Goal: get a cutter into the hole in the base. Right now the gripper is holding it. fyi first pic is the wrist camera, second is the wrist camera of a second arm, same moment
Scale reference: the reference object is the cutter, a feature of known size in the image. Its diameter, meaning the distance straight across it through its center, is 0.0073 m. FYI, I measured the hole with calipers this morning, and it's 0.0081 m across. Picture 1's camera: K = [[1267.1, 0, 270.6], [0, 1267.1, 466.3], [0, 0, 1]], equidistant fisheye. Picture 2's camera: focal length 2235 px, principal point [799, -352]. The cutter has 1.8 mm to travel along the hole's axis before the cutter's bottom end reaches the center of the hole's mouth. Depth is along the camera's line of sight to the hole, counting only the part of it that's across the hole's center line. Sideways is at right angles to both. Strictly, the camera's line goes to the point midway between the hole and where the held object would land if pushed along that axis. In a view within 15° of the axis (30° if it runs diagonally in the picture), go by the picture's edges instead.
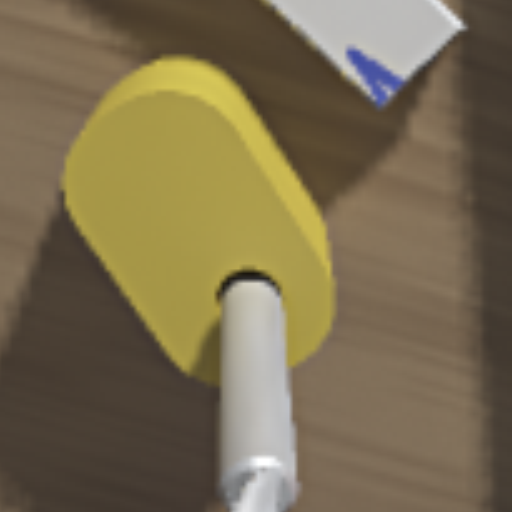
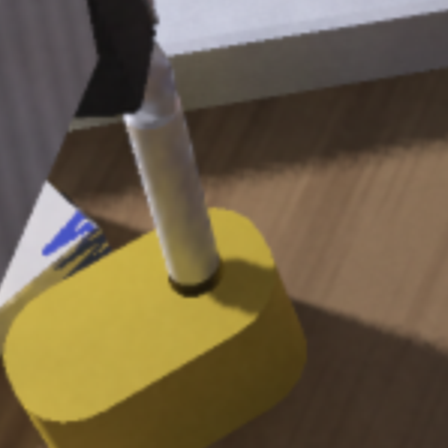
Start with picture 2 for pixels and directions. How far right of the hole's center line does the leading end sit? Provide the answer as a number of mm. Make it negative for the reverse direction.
0

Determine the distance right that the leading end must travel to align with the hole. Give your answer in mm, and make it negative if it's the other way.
0

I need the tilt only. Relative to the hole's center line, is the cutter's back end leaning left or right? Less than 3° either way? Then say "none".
Right

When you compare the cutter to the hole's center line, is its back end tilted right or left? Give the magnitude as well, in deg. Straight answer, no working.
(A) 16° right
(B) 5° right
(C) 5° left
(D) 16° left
B
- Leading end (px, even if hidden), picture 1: [251, 305]
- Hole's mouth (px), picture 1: [248, 300]
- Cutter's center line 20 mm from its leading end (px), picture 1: [254, 387]
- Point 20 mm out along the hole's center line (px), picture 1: [245, 366]
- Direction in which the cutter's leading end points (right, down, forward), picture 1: [-0.03, -0.54, 0.84]
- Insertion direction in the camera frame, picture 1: [0.00, -0.47, 0.88]
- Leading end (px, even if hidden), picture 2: [193, 264]
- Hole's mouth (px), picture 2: [196, 272]
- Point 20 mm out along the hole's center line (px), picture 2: [163, 200]
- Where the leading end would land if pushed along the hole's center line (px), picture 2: [196, 270]
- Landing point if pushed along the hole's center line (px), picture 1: [251, 300]
